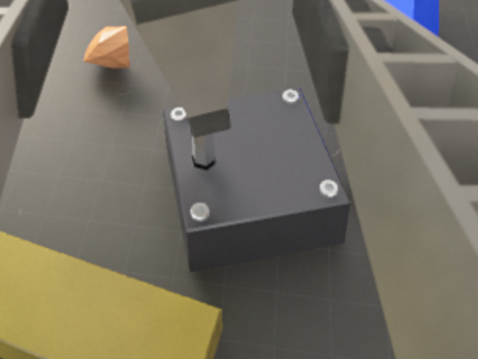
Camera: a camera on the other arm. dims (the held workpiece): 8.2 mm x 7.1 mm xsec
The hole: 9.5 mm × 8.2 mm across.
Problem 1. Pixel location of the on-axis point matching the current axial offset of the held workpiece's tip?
(203, 157)
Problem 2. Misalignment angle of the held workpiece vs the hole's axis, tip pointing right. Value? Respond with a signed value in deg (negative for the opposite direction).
0
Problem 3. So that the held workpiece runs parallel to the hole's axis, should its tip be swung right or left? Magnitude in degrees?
0°
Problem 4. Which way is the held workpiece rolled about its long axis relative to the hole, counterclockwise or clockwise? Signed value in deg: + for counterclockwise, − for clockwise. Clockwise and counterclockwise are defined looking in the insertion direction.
0
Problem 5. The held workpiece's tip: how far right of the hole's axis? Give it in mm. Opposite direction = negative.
-0.1
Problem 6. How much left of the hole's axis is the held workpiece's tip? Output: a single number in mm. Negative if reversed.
0.1
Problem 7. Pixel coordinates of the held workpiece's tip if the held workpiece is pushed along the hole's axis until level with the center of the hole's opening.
(203, 159)
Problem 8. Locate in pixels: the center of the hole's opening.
(204, 159)
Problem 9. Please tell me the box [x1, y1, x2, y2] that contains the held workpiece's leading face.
[193, 147, 214, 165]
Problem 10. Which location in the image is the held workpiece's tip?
(203, 156)
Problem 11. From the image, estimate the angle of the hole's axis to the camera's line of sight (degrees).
38
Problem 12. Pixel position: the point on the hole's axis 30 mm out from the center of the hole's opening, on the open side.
(201, 101)
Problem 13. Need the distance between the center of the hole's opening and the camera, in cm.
24.9 cm
